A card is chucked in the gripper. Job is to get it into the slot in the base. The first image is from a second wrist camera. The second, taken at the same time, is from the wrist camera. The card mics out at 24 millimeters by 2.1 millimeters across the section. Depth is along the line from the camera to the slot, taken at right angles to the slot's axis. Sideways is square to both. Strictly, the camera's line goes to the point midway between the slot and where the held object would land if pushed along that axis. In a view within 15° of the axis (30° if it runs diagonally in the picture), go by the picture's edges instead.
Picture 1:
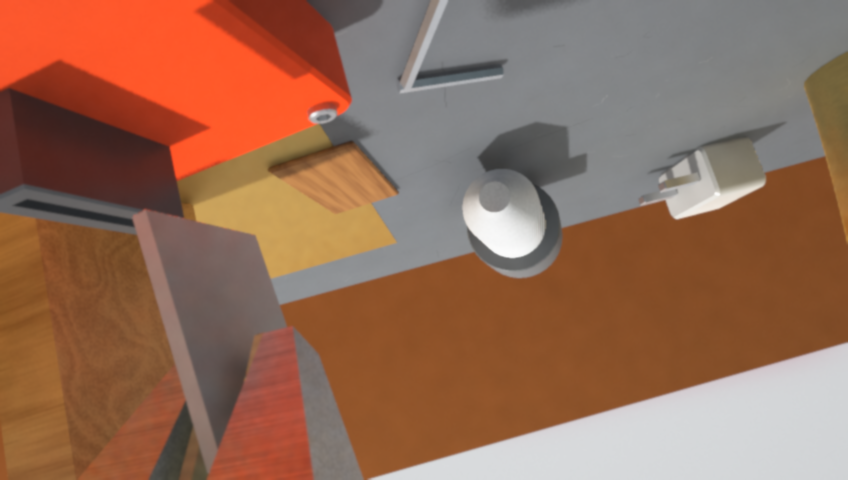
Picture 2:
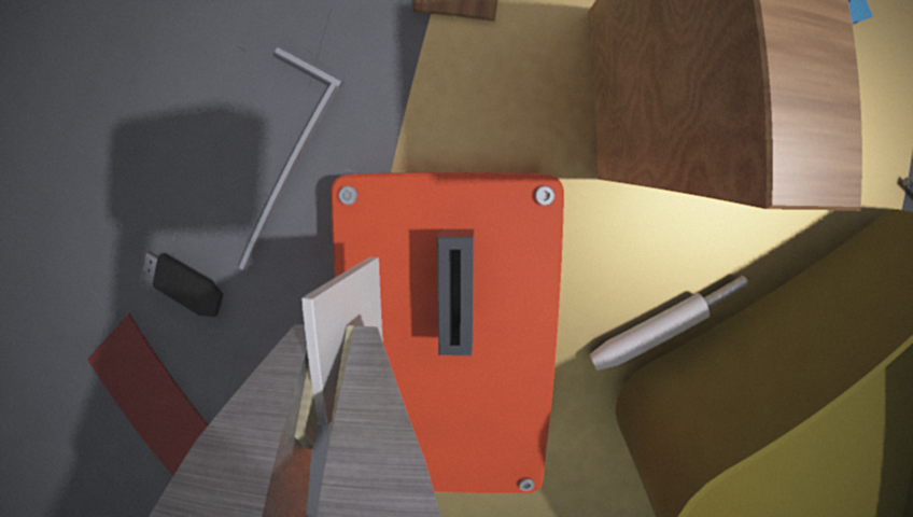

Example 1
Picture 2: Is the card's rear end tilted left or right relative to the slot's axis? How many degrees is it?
left, 6.0°

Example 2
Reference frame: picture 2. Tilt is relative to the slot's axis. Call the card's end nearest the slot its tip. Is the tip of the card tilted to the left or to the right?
The tip is tilted to the right.

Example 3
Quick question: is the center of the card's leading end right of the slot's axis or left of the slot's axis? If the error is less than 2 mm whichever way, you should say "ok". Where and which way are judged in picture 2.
left

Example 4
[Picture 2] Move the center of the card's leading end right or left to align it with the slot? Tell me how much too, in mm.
right, 15.9 mm

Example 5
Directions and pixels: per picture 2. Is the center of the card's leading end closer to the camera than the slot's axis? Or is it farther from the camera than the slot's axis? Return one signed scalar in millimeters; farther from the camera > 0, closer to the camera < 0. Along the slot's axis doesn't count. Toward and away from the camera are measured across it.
7.7

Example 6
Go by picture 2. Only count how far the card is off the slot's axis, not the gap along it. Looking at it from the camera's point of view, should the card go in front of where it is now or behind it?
front

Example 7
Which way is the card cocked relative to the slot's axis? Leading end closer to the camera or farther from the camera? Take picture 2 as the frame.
closer

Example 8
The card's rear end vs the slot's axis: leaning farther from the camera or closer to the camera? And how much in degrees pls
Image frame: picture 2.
farther, 3.6°
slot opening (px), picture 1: (93, 216)
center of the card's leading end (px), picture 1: (201, 226)
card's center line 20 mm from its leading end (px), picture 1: (244, 361)
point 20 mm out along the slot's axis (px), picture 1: (116, 347)
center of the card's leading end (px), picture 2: (376, 307)
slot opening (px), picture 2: (454, 299)
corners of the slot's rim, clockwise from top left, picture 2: (449, 249), (460, 249), (460, 345), (449, 345)
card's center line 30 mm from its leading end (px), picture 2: (319, 361)
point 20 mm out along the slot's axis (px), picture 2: (448, 328)
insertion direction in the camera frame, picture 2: [0.06, -0.21, 0.98]
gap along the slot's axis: 7.5 mm
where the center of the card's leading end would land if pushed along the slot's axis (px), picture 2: (383, 298)
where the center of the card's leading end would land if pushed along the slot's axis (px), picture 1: (190, 175)

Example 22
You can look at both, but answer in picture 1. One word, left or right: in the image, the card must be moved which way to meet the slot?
left

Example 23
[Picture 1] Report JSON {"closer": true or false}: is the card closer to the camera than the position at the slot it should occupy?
{"closer": true}

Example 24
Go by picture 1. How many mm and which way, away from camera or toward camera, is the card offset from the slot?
11.2 mm toward the camera.
